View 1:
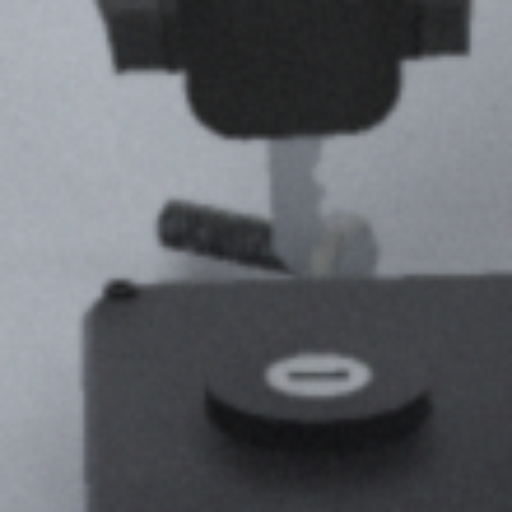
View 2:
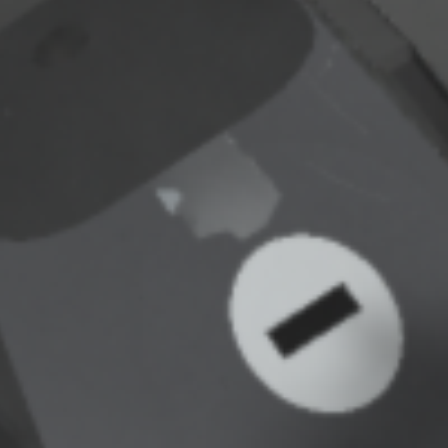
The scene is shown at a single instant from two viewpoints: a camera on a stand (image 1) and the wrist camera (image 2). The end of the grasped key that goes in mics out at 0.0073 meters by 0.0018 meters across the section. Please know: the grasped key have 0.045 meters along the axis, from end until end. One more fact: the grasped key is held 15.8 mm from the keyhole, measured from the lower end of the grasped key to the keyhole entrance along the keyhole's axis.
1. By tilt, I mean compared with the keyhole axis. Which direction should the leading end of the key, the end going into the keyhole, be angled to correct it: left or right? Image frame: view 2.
right
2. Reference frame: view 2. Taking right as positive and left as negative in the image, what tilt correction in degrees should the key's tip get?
2°
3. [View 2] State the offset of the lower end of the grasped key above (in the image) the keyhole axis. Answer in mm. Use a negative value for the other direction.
+3.0
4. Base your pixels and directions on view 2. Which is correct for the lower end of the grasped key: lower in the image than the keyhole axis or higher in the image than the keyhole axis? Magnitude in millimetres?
3.0 mm higher
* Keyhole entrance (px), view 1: (318, 375)
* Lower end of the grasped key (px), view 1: (302, 269)
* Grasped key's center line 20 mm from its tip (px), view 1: (295, 119)
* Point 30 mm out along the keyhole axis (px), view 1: (314, 156)
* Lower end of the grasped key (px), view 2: (246, 222)
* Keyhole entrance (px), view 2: (313, 320)
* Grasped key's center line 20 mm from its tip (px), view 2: (157, 134)
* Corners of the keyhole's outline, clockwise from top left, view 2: (264, 331), (343, 281), (363, 309), (284, 360)
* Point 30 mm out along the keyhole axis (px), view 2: (179, 208)
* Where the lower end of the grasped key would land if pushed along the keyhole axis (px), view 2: (311, 279)
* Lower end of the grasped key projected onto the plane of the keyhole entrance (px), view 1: (305, 383)
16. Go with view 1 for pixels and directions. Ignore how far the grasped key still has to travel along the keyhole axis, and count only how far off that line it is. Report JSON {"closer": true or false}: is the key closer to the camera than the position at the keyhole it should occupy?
{"closer": true}
